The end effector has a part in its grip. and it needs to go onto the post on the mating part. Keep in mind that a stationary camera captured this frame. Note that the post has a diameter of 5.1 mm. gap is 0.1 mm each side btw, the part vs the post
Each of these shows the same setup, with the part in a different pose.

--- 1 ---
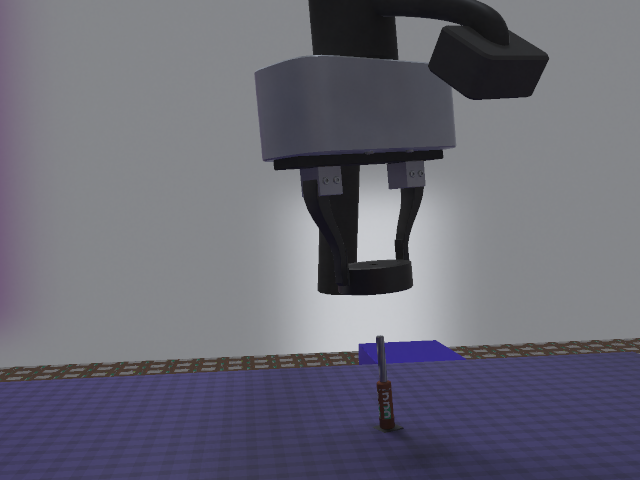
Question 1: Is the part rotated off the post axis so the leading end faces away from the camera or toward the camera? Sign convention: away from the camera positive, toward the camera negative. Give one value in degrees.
0.0
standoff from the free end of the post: 29.7 mm

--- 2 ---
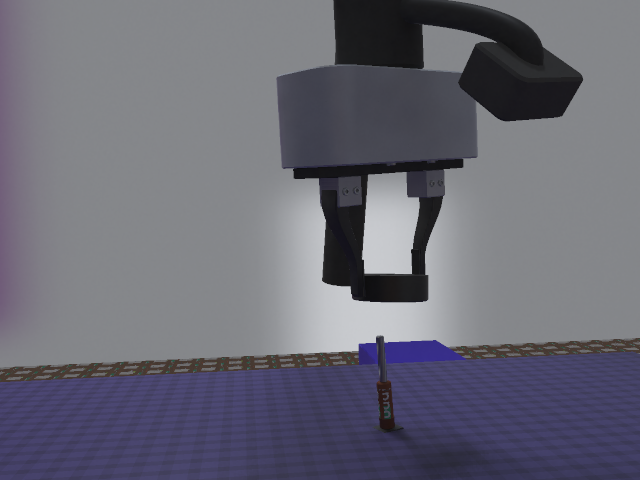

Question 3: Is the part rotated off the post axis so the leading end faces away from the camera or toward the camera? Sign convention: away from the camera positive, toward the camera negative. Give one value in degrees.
-5.6
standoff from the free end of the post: 23.2 mm

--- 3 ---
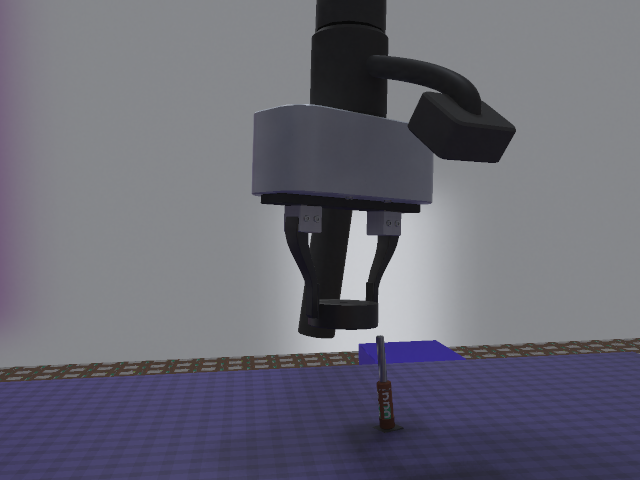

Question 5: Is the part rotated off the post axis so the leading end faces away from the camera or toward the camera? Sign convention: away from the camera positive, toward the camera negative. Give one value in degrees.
-4.7
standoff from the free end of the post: 3.3 mm

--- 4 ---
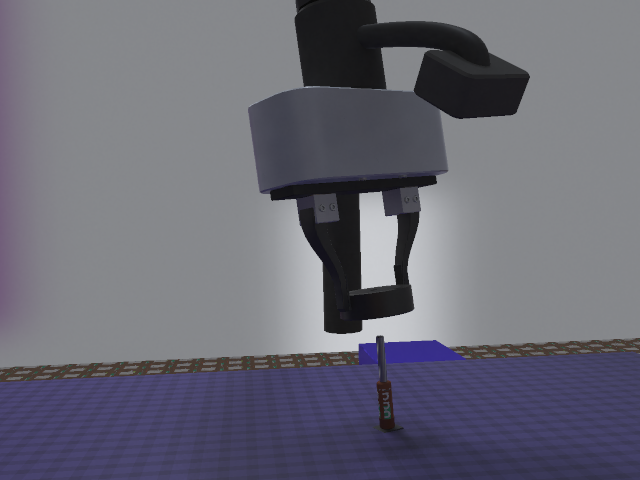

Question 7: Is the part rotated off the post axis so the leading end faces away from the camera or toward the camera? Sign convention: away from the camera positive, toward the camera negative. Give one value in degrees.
-4.1
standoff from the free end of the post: 13.3 mm

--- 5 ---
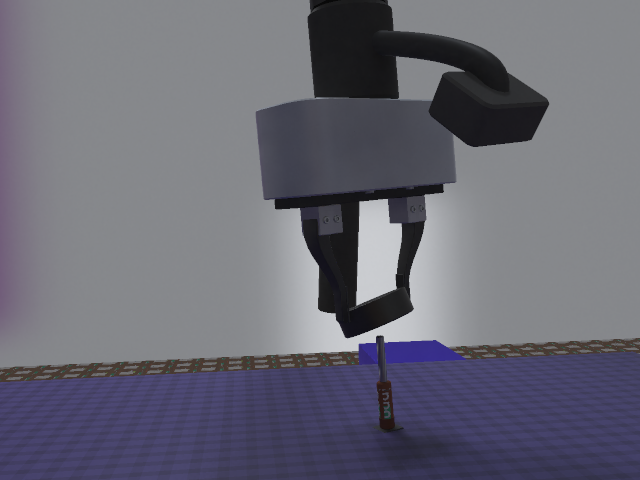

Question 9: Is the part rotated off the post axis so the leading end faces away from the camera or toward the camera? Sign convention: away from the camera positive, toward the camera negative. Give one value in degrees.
-7.1
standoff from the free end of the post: 7.8 mm

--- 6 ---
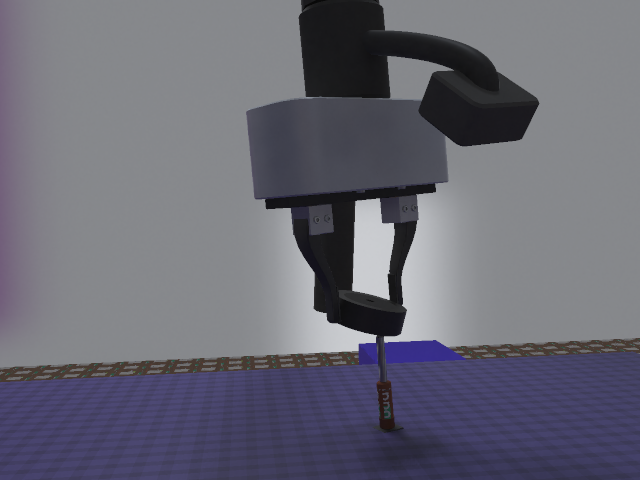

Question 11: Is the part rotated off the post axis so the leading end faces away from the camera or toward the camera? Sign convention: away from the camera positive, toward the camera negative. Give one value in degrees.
+1.1
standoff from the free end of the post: 8.3 mm

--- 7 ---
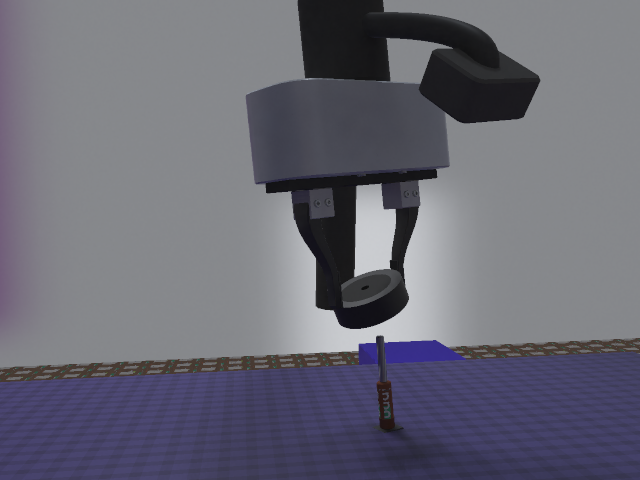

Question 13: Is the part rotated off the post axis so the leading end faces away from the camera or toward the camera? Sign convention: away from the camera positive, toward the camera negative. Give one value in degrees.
+15.2
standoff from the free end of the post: 17.6 mm

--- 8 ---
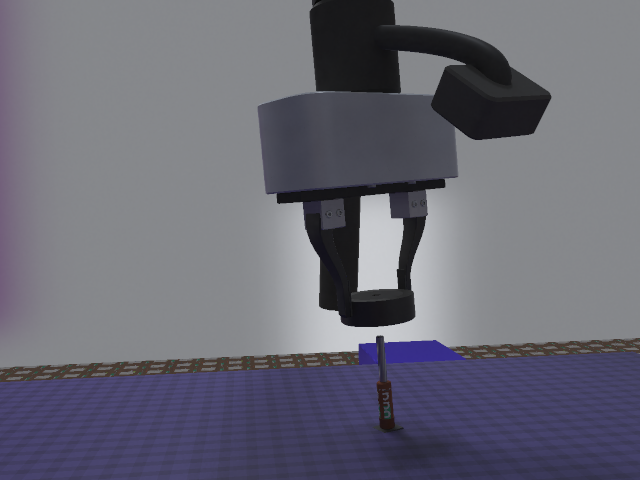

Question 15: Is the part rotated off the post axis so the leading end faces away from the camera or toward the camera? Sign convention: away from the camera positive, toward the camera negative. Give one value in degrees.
0.0
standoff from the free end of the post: 10.5 mm
